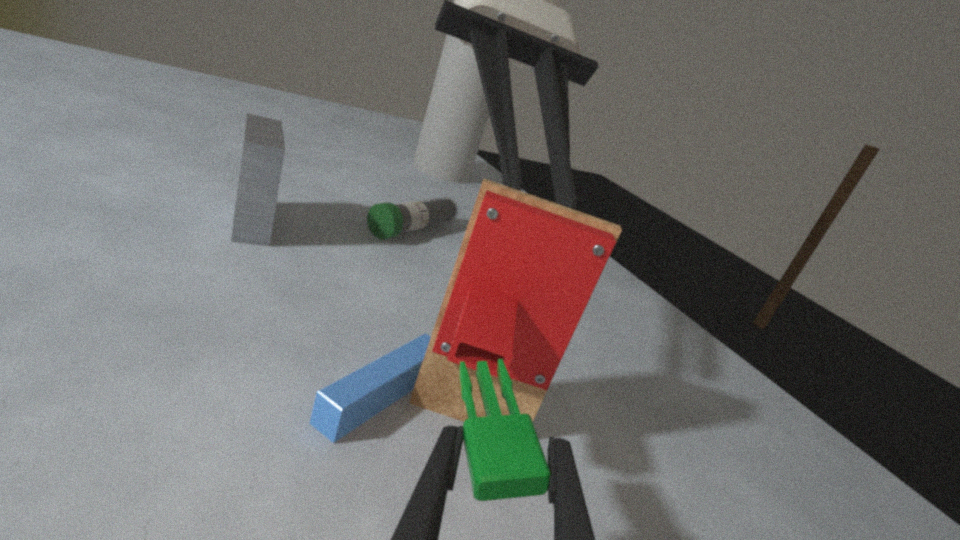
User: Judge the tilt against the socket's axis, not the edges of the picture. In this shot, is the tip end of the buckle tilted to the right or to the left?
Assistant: It's tilted to the left.
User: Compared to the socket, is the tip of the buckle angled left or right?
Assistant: Left.
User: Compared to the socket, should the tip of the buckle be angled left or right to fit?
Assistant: Right.
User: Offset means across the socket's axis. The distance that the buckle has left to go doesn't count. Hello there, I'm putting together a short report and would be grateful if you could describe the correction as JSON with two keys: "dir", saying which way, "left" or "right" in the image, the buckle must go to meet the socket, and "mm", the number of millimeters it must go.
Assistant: {"dir": "left", "mm": 1.1}
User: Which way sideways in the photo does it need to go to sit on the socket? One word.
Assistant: left
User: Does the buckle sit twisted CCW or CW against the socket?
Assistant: It sits twisted 15° CCW.
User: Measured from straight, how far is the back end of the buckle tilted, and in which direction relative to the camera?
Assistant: 2°, away from the camera
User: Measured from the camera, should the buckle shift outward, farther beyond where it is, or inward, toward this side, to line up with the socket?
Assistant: Outward
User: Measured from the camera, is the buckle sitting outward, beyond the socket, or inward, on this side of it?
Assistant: Inward
